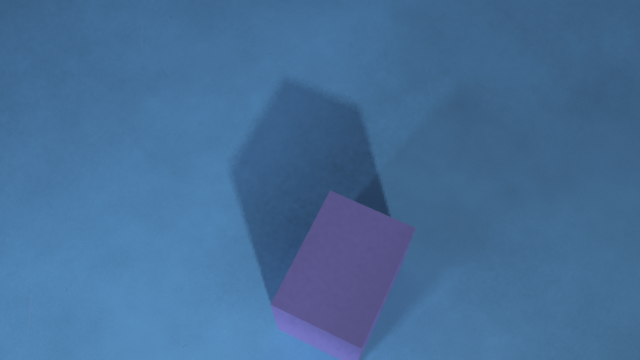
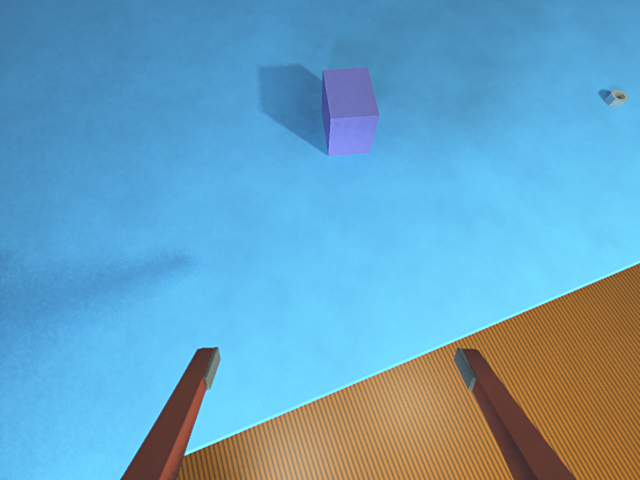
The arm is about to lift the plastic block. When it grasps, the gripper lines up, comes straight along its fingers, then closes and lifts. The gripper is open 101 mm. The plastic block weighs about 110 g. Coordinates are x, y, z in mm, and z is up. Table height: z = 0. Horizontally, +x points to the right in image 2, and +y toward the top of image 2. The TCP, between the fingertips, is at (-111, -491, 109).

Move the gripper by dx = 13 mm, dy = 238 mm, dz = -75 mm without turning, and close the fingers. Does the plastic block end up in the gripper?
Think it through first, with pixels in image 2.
Open fingertips: (288, 90) and (393, 91)
Their height above the table: 34 mm
Way in: clear.
The fingers overlap it by 29 mm from their tips.
Width at the pads: 43 mm
Once gripped, the pads press on it about 5° from head-on.
Weight: about 110 g
Center of mass: (347, 113)
The pads can hold that.
Answer: Yes
